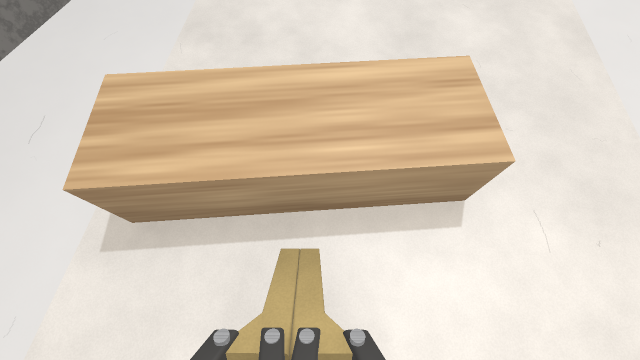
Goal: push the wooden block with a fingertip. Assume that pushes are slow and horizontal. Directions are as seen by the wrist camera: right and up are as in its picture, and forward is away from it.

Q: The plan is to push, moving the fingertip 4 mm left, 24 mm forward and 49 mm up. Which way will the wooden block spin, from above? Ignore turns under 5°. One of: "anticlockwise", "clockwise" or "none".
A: none
